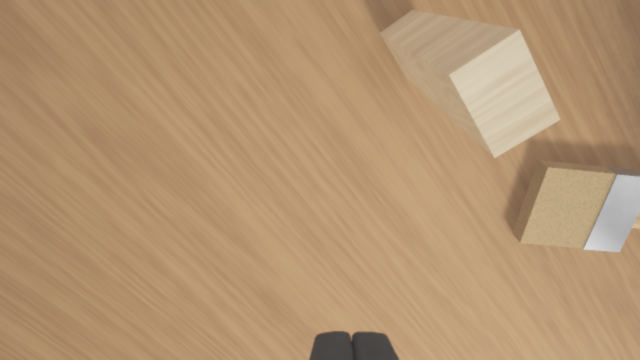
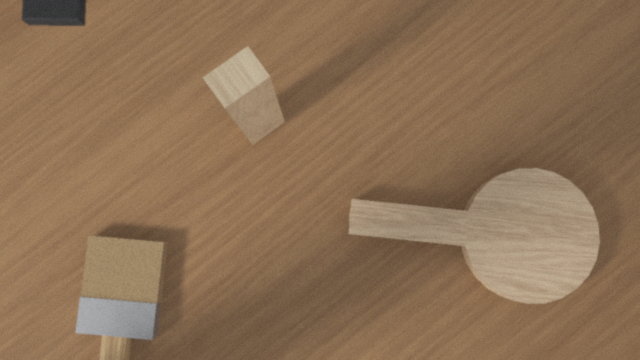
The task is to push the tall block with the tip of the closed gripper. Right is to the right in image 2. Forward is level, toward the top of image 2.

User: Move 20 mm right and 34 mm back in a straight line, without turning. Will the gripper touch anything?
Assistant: No.
